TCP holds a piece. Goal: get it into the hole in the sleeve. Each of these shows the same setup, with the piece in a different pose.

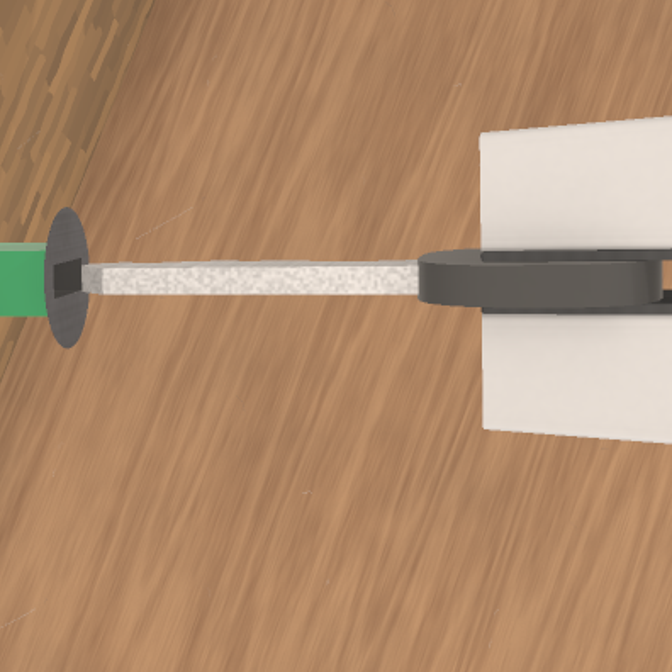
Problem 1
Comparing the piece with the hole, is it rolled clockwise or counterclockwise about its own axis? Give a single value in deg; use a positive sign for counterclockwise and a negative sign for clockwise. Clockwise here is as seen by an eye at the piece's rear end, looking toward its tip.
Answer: 0
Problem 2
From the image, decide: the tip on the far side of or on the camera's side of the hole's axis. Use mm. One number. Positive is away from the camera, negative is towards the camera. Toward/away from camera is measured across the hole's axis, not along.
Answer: 0.0
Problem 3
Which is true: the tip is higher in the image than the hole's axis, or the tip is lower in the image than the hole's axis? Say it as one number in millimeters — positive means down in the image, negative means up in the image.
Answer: 0.0
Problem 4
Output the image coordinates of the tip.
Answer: [85, 277]
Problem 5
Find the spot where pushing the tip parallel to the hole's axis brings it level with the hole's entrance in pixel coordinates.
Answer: [67, 277]

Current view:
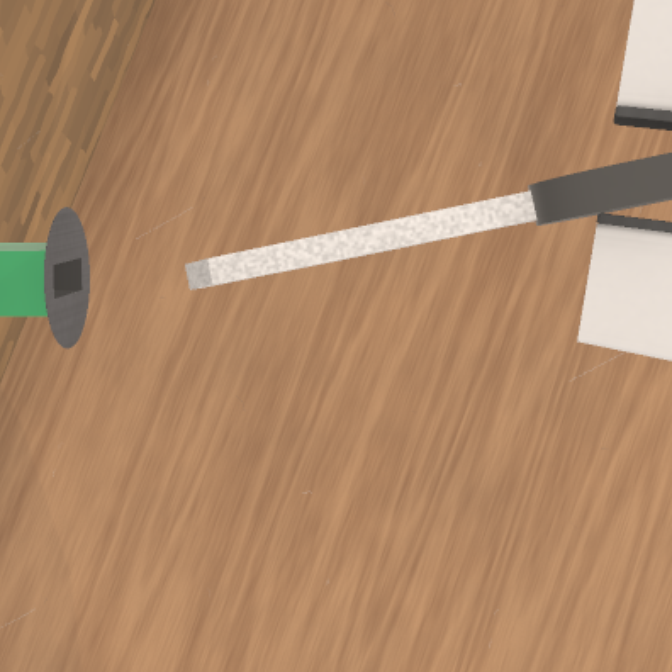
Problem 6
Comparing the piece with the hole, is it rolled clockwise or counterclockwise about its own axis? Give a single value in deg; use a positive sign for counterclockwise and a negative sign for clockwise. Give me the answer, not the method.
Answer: -4
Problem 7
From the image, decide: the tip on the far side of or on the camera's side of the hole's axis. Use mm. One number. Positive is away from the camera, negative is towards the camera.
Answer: 1.5
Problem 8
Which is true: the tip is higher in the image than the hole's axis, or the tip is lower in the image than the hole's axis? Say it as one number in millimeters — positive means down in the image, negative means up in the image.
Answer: 0.0
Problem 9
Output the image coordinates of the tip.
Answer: [190, 276]
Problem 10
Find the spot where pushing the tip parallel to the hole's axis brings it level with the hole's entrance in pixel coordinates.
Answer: [72, 277]

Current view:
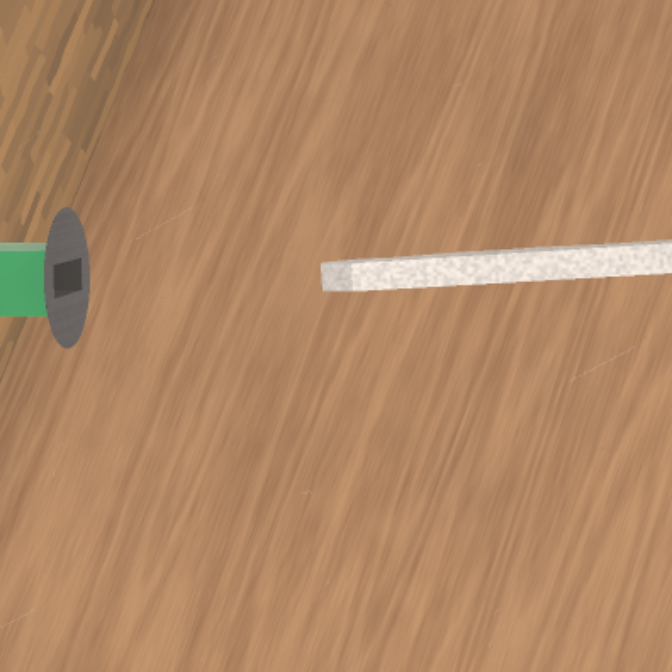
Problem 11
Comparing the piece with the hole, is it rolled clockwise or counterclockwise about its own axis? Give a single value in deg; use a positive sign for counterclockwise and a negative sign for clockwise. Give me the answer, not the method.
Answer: -1
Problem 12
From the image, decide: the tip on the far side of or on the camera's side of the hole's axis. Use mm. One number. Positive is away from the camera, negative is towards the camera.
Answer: 0.1
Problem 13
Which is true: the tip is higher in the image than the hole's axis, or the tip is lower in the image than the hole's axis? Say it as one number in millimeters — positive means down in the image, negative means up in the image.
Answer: 0.0
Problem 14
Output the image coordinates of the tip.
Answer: [322, 276]
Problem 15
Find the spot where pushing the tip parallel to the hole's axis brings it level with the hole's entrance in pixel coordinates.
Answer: [68, 277]

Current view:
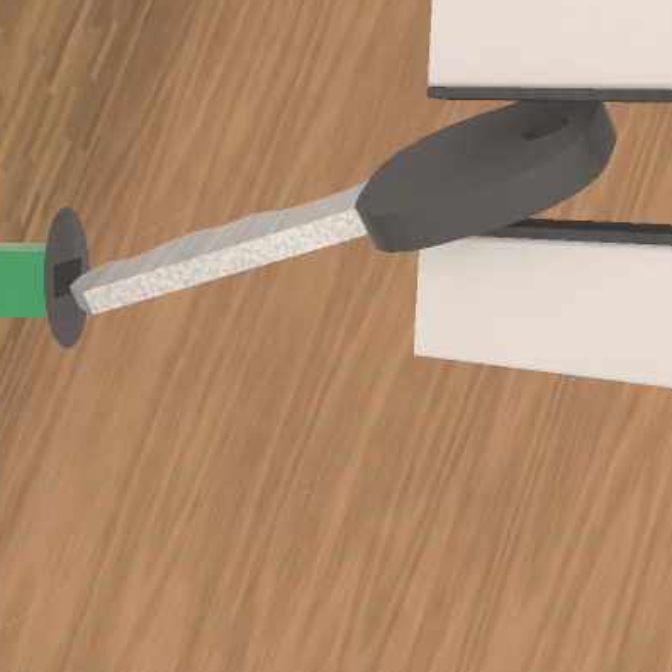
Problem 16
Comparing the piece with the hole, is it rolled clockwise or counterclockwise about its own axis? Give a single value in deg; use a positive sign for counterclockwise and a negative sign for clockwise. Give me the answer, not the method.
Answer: 20
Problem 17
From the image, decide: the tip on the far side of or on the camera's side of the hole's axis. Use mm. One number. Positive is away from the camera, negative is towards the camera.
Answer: 0.9
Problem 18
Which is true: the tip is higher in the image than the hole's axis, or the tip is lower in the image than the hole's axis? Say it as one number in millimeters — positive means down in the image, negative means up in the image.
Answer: 1.5
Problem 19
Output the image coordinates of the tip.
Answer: [79, 292]
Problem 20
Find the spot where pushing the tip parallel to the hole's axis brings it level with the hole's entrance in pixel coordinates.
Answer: [70, 292]

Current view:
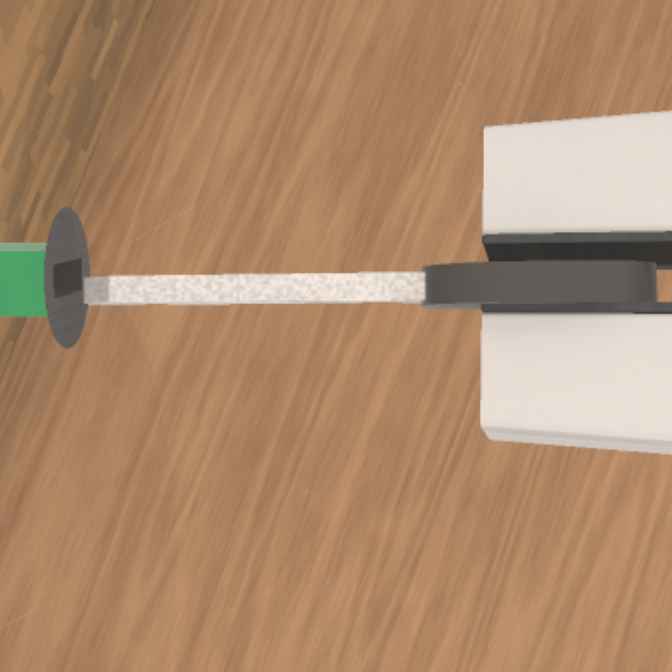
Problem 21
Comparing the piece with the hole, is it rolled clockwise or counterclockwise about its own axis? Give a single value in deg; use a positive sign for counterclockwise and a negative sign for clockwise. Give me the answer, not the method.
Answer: -8
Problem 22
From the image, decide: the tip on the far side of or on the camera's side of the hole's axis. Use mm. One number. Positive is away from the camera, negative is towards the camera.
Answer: 0.8
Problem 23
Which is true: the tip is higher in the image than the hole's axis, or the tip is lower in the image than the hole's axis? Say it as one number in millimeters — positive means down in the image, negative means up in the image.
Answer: 1.3
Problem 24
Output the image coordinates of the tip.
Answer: [86, 291]
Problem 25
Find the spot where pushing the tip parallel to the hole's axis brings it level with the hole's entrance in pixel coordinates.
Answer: [70, 291]

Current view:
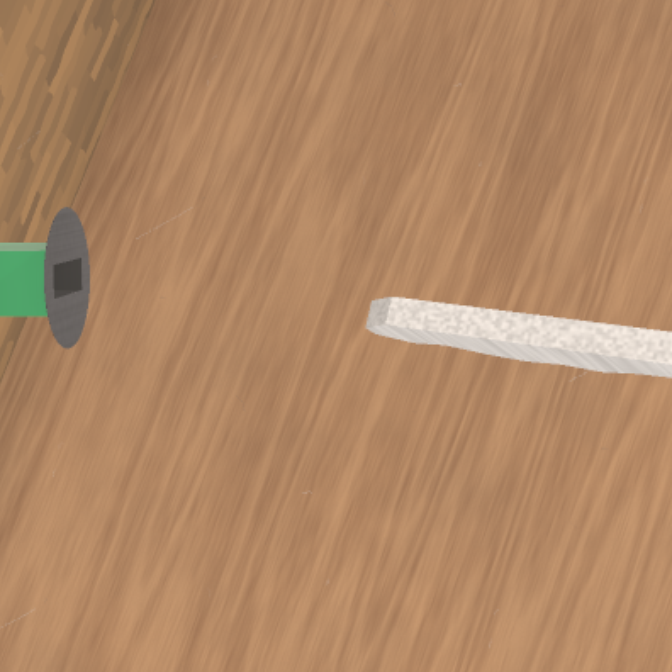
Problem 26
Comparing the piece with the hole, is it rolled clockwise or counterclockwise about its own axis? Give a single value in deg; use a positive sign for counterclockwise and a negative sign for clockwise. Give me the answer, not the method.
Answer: -20
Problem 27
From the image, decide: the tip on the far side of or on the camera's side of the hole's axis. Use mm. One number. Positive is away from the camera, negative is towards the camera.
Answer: -3.7
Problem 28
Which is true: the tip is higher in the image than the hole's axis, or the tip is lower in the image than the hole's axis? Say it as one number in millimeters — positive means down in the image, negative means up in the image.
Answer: 3.7
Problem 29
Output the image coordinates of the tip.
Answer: [373, 317]
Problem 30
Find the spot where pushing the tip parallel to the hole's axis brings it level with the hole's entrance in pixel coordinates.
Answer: [55, 316]

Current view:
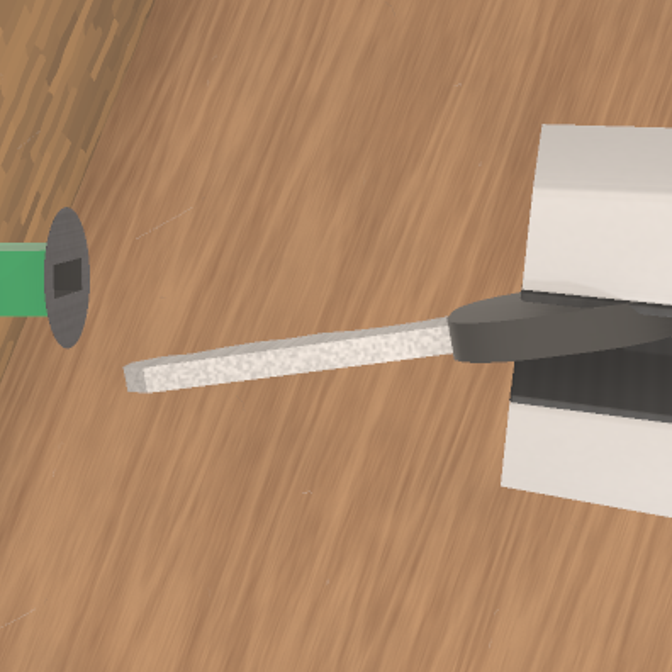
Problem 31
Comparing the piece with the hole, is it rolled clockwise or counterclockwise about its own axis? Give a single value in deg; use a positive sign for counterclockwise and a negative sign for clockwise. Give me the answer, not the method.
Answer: 1
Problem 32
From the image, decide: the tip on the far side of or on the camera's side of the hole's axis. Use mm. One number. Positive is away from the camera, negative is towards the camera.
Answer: 5.4
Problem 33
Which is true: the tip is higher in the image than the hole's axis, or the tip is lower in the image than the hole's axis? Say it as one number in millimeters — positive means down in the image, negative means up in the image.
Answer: 9.8
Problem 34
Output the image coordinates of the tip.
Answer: [129, 377]
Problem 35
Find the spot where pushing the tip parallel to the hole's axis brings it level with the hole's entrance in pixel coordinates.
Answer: [84, 376]

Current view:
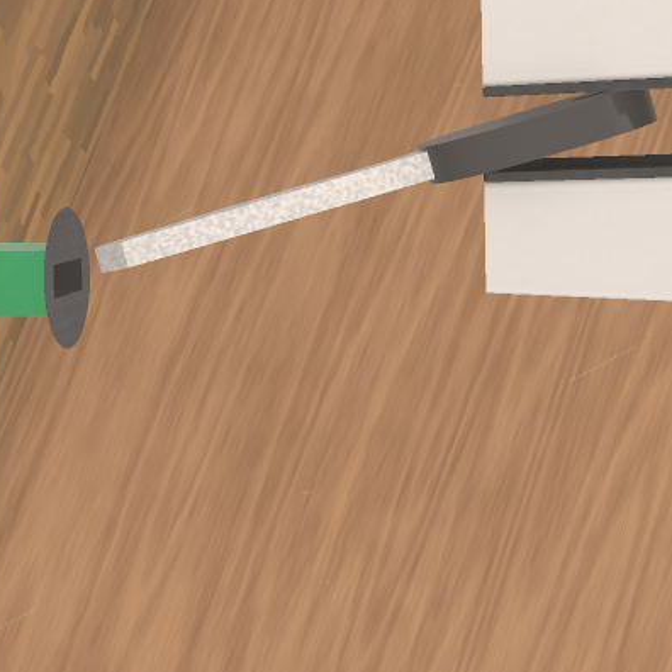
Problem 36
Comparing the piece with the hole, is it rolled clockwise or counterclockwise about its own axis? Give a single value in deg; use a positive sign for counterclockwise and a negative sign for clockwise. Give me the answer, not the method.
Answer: 2
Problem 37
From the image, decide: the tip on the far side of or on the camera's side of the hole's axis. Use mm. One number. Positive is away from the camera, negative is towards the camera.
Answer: -0.1
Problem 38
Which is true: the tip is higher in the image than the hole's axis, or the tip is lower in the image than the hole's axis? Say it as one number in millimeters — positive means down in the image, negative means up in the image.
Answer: -1.7
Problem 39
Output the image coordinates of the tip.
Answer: [99, 260]
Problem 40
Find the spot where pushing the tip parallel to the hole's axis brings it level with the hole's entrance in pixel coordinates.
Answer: [67, 260]
